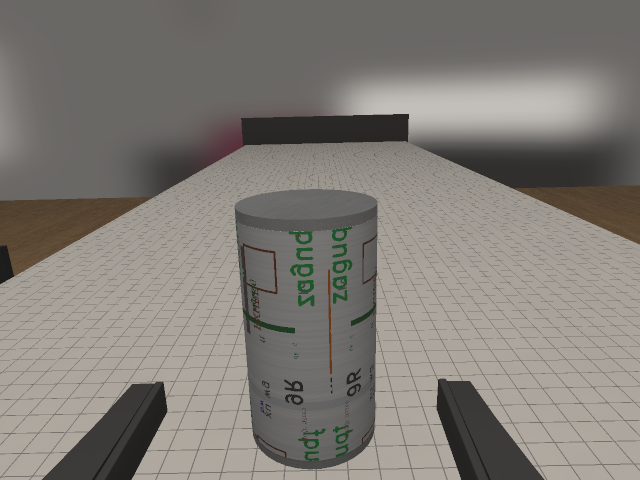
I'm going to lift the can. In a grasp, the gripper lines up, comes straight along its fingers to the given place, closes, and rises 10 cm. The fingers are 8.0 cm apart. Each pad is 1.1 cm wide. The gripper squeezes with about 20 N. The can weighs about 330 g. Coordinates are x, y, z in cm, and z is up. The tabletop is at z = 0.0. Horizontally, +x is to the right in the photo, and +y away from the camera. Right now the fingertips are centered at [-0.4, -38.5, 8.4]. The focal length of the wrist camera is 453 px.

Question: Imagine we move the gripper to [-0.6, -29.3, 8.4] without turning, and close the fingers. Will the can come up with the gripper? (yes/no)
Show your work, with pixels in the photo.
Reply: Open fingertips: [222, 280] and [385, 277]
Their height above the table: 8.4 cm
Way in: clear.
The fingers overlap it by 3.3 cm from their tips.
Width at the pads: 6.5 cm
Once gripped, the pads press on it head-on.
Weight: about 330 g
Center of mass: [310, 320]
The pads can hold that.
Answer: yes

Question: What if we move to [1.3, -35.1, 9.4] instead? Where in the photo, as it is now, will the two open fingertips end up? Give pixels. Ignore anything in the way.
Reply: [240, 312] and [463, 309]

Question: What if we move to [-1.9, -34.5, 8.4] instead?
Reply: [160, 332] and [370, 329]

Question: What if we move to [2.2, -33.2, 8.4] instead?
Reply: [272, 314] and [470, 312]

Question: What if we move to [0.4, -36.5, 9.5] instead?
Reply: [205, 329] and [449, 326]

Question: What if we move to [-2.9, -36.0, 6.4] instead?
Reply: [125, 401] and [345, 399]

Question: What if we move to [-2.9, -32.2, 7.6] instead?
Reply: [157, 323] and [342, 321]
